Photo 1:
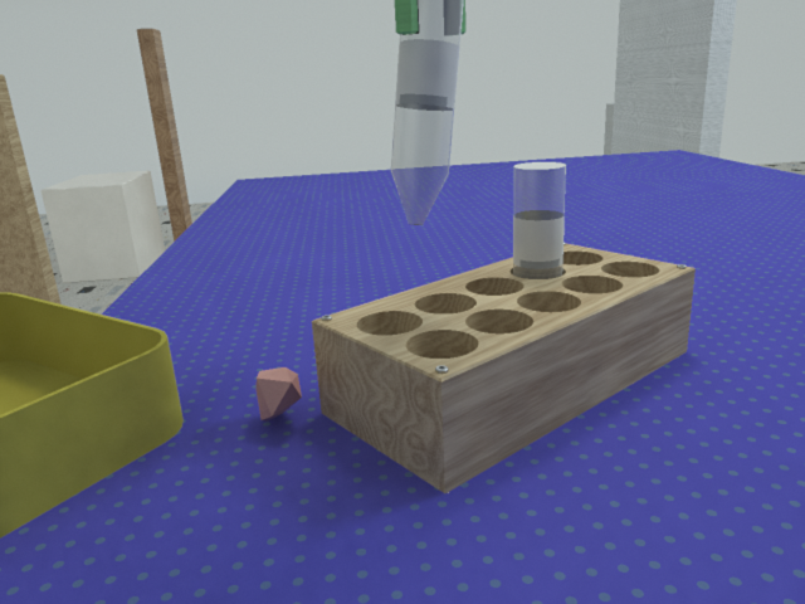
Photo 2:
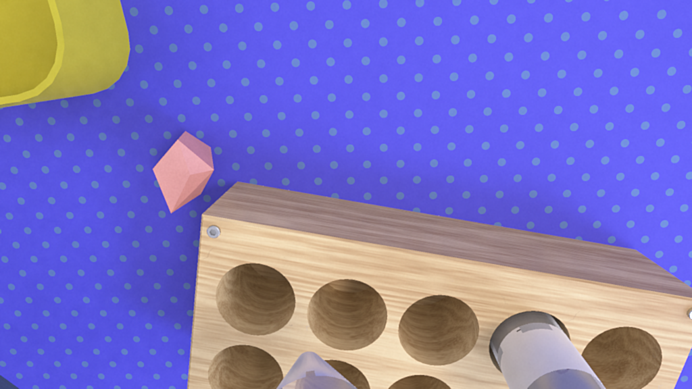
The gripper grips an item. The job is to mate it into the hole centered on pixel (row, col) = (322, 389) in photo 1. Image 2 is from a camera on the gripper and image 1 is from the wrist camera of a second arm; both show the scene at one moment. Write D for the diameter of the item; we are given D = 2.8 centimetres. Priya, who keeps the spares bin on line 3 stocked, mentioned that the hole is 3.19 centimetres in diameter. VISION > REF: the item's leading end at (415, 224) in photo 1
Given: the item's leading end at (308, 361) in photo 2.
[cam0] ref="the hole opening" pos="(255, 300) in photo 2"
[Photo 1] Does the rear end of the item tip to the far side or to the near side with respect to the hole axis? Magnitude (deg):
8 degrees to the far side
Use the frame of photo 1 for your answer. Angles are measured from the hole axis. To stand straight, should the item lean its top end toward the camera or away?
toward
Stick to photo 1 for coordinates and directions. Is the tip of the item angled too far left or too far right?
Too far left
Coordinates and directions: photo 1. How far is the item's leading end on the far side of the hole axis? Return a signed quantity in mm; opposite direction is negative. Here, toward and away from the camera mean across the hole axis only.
+21
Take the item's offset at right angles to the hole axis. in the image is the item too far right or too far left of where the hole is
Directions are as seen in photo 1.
too far right
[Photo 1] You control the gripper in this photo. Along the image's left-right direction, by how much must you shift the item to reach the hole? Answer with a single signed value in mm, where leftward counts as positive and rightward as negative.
+15 mm
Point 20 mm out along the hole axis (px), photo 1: (387, 282)
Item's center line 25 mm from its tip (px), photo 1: (419, 172)
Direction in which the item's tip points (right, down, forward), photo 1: [-0.07, 0.98, 0.20]
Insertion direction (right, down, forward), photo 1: [0.05, 0.94, 0.33]
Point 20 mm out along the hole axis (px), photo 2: (242, 327)
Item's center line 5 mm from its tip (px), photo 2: (309, 371)
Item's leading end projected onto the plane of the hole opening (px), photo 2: (321, 294)
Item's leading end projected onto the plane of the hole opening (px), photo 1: (419, 305)
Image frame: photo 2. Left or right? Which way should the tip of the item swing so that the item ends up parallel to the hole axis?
Right
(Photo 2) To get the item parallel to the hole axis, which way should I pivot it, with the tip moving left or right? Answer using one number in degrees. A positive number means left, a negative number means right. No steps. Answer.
-10
